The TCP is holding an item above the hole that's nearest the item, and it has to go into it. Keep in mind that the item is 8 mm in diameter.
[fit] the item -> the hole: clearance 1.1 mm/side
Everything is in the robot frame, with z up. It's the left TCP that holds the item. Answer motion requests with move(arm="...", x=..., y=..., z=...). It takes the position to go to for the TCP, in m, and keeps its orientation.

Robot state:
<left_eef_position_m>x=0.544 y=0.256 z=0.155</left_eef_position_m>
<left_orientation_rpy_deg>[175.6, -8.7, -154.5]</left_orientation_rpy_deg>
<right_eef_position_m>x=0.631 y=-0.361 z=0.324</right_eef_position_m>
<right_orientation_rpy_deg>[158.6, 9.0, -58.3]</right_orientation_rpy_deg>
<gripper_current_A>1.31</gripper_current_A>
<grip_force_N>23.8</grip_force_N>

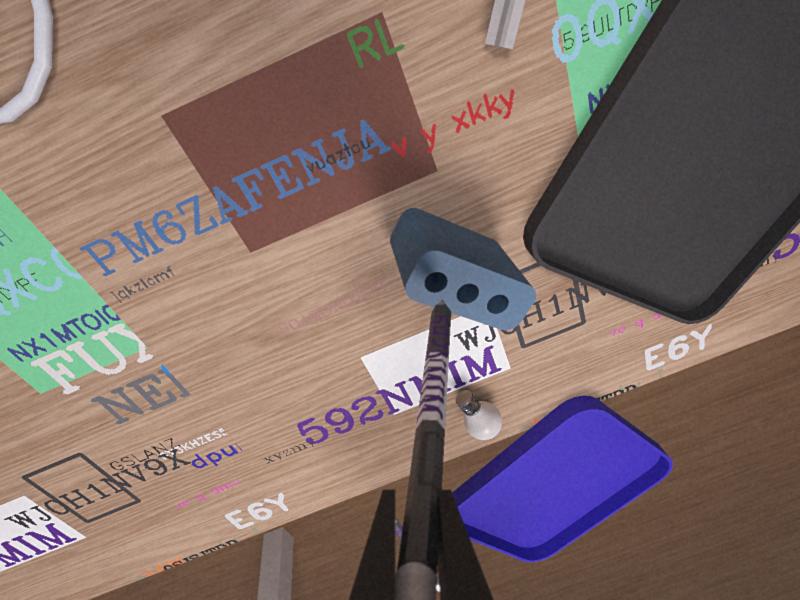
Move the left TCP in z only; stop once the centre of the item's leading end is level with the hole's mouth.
move(arm="left", x=0.544, y=0.256, z=0.147)
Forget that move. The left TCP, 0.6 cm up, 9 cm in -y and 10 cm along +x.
move(arm="left", x=0.644, y=0.166, z=0.161)
